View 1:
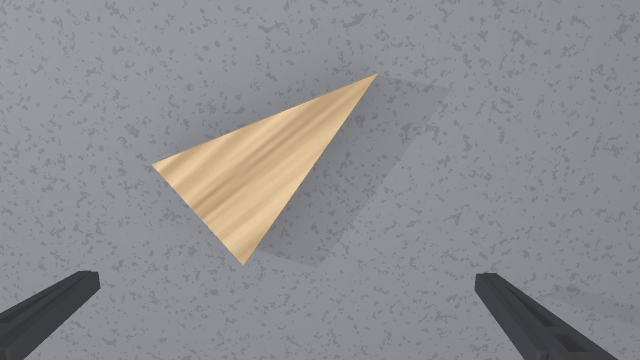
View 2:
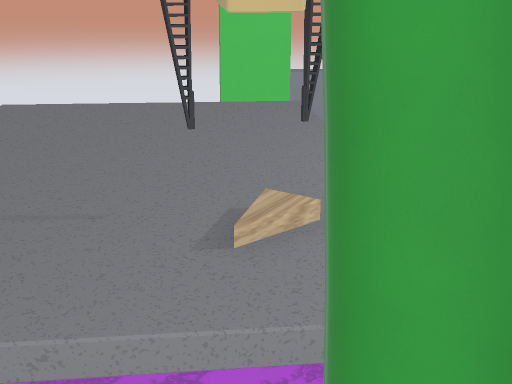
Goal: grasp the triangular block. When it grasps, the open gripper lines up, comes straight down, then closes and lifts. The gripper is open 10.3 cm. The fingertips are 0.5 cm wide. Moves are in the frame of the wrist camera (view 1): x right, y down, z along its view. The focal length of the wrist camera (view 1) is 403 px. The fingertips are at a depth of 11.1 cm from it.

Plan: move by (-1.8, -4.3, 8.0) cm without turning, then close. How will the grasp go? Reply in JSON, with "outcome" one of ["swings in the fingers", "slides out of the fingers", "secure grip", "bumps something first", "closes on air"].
{"outcome": "secure grip"}
